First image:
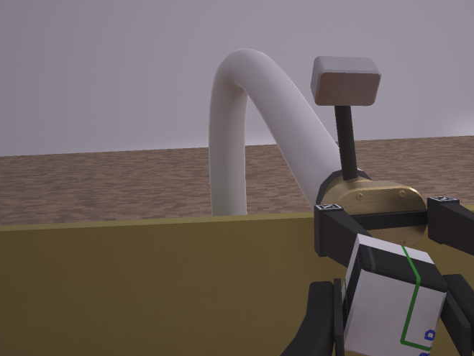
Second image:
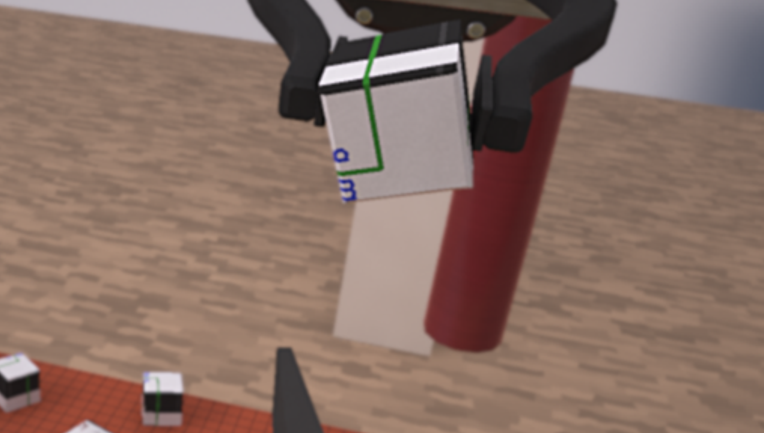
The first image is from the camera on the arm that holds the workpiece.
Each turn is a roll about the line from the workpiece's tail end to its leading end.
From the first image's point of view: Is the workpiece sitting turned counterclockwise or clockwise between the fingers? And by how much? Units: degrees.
Clockwise, 18 deg
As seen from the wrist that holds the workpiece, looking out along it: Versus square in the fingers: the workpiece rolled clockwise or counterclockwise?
Clockwise
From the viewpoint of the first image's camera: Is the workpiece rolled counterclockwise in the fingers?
No
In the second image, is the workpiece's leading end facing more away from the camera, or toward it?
Toward
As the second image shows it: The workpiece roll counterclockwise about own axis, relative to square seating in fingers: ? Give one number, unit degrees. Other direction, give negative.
18
